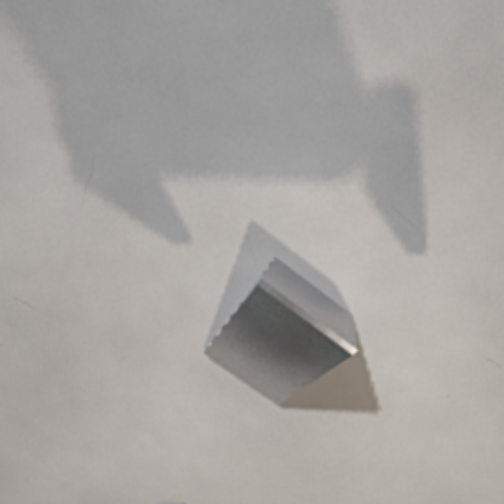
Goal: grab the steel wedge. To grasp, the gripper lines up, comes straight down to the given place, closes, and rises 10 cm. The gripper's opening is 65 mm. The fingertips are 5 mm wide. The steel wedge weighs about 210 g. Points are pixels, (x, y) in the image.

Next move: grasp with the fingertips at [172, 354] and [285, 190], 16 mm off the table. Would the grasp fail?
Yes
